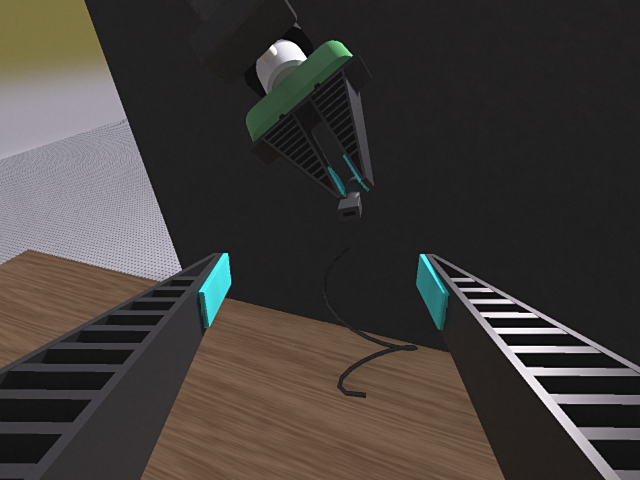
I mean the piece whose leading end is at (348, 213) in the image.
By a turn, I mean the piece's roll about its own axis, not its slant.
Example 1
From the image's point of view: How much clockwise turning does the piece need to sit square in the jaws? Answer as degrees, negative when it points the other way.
-26

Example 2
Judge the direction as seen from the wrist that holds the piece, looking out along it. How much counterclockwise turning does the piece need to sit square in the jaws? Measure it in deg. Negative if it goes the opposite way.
-26
